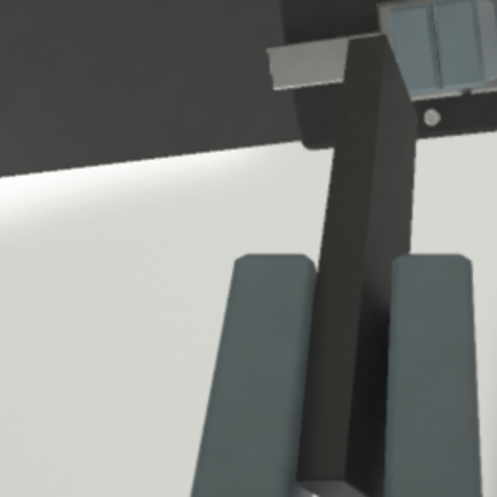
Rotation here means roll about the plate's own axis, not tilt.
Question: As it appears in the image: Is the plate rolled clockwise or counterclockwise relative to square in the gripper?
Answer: Counterclockwise

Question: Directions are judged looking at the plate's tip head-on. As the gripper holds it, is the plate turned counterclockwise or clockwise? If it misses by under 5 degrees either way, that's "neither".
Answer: Clockwise
